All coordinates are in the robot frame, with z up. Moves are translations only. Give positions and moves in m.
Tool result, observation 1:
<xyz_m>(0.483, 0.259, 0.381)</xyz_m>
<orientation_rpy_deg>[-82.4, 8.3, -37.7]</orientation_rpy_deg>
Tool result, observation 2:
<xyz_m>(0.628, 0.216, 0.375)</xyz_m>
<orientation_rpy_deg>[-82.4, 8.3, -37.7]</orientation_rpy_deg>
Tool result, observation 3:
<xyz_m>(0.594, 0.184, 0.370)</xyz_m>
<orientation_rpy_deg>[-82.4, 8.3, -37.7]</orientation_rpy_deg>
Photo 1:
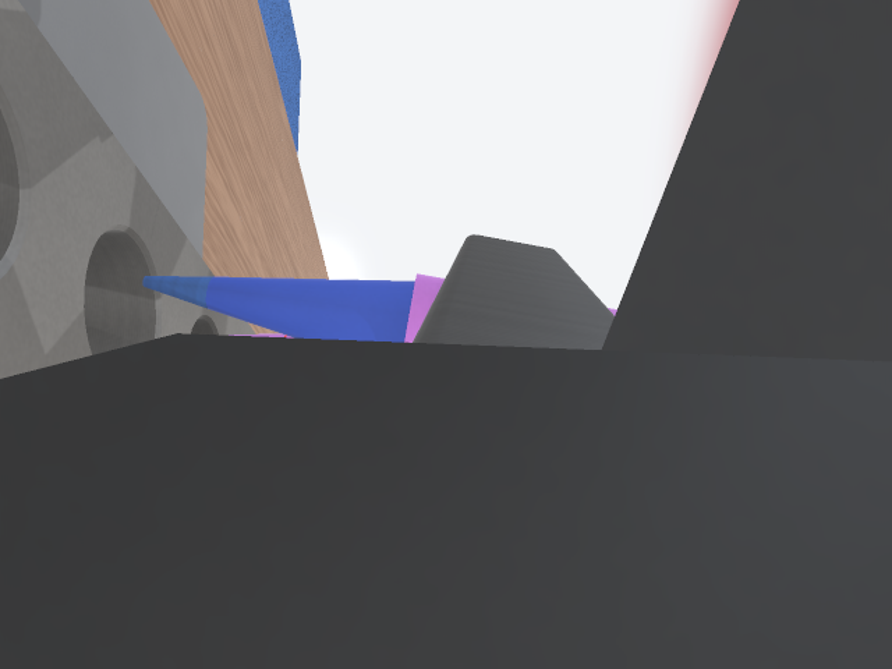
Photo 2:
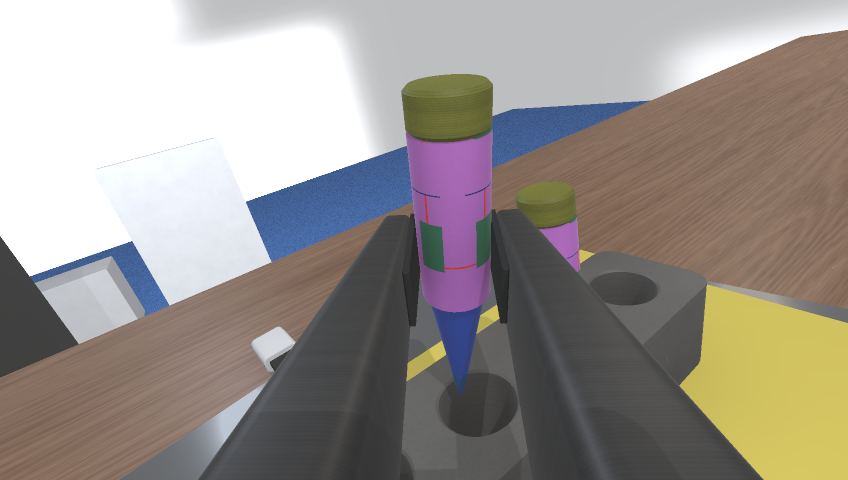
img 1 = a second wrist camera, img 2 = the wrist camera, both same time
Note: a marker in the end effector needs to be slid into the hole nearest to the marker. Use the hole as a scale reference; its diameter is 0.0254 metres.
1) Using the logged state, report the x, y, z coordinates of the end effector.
(0.594, 0.184, 0.370)
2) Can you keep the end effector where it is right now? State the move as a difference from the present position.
(0.000, 0.000, 0.000)
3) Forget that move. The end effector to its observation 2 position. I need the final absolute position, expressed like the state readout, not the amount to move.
(0.628, 0.216, 0.375)
